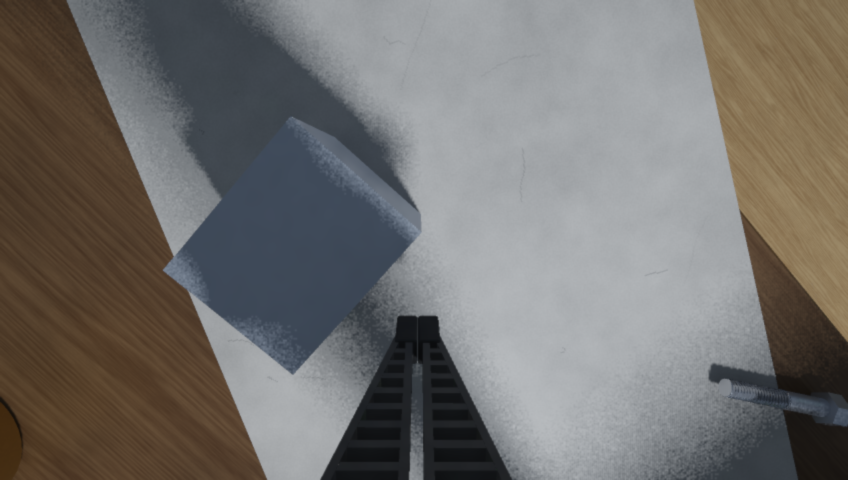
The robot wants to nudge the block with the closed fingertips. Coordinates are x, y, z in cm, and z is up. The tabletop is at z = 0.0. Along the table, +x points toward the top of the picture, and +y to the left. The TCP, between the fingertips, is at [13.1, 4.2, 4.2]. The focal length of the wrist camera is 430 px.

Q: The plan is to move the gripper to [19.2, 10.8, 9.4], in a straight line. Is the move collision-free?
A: No

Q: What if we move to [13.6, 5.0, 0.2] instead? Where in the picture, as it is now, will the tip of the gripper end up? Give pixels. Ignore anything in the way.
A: [403, 291]

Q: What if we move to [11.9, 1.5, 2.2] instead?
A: [474, 336]
